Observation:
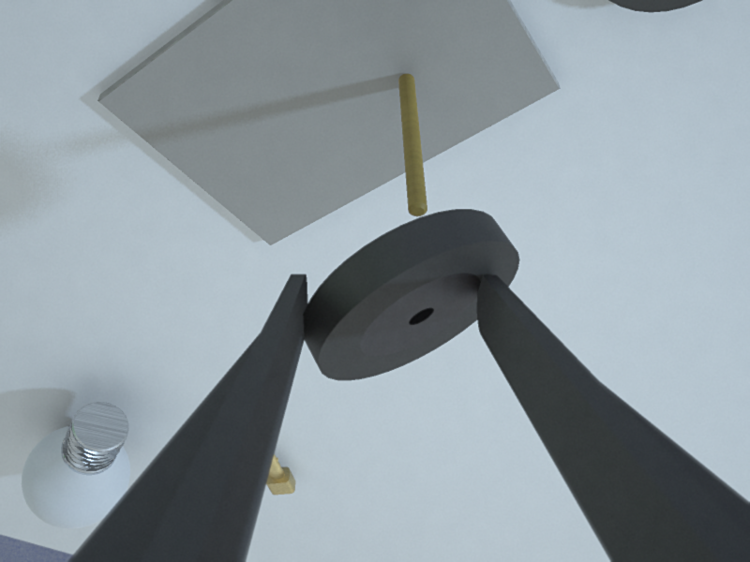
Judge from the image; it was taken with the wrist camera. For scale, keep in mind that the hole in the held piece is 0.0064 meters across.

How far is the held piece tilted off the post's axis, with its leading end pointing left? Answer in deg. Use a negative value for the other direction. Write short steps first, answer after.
Leading end at (400, 282)
10 mm back along its center line: (422, 317)
If it were straight, that would be at (402, 317)
The difference has a component of 19.4 px right
At about 4.54 px/mm, that's 19.4 / 4.54 = 4.3 mm
Its rear end leans asin(4.3 / 10) = 25° that way, so its leading end points left
Answer: 25
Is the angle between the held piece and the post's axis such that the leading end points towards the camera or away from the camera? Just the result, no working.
towards
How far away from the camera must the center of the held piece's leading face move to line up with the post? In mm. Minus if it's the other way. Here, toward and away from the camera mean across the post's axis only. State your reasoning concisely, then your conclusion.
Leading end at (400, 282), post at (418, 211)
Gap along the axis ≈ 23.3 mm
Pushed straight on, it lands at (396, 212)
Its miss has a component of 1.5 px towards the camera
Scale that way ≈ 2.91 px/mm
Offset = 1.5 / 2.91 = 0.5 mm
Answer: 0.5
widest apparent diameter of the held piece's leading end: 225 px
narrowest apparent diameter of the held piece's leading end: 91 px
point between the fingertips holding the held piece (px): (392, 298)
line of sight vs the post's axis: 44°
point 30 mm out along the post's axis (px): (426, 305)
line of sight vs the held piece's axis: 66°
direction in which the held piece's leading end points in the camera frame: [-0.46, -0.78, 0.42]
